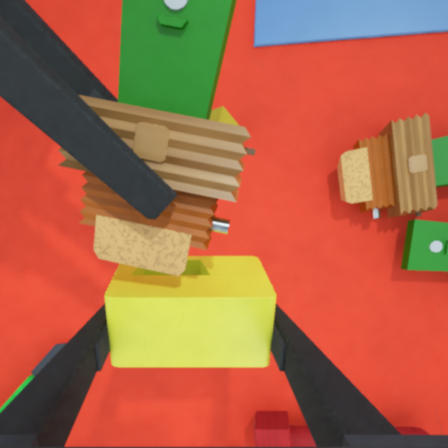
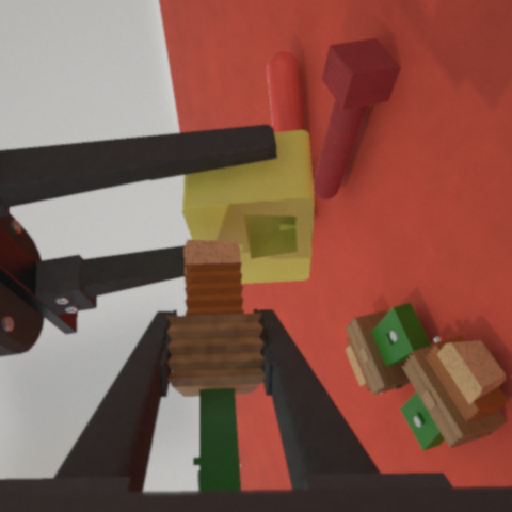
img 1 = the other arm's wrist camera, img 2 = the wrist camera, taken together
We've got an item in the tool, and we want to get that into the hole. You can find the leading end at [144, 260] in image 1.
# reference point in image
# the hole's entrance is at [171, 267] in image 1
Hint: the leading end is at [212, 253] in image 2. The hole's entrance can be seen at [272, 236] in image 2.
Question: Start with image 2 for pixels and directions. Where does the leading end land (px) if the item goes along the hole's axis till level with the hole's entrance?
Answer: [212, 228]
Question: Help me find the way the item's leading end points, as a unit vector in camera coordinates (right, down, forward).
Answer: [-0.03, -0.97, 0.23]
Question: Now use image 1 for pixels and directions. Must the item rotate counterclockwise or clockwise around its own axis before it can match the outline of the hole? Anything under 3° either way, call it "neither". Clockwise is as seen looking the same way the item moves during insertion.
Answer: Counterclockwise
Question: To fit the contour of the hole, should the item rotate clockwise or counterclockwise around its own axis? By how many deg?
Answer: 8.1° counterclockwise
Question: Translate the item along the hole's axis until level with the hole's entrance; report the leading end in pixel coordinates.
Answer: [145, 287]
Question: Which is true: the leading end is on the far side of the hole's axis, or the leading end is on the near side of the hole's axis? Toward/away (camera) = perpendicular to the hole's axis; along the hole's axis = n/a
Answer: Near side
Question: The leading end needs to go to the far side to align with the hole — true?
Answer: Yes
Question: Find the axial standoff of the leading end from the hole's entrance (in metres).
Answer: 0.0078
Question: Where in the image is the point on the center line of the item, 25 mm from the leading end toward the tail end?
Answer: [157, 163]
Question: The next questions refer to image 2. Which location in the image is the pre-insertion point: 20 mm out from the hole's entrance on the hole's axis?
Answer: [274, 302]
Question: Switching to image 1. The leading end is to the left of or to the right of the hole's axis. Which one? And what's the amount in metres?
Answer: 0.0077 m left
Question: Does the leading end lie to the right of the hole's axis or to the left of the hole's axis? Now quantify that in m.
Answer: 0.0077 m left
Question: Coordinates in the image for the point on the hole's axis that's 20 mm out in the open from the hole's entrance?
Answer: [170, 202]
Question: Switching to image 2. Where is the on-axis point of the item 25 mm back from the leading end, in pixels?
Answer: [215, 346]
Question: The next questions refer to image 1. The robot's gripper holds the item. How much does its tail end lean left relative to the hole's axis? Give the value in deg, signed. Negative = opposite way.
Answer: -10.2
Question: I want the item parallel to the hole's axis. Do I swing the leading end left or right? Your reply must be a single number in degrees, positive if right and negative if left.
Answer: 10.2
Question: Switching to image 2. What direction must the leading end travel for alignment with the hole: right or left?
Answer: Right
